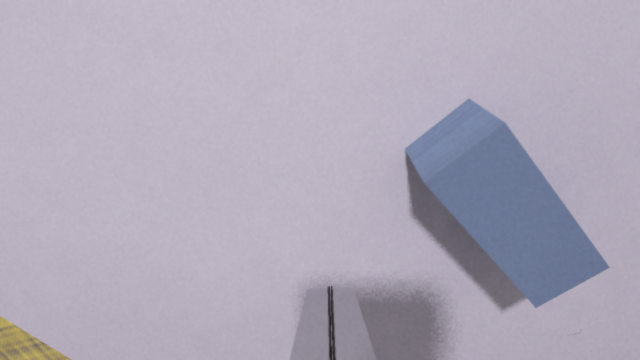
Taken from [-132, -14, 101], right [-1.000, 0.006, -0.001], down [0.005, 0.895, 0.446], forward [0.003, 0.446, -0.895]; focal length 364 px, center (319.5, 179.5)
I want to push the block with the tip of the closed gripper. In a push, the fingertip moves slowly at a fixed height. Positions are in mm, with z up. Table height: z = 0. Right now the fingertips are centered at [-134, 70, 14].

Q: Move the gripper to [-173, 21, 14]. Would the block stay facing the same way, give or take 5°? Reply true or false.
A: false
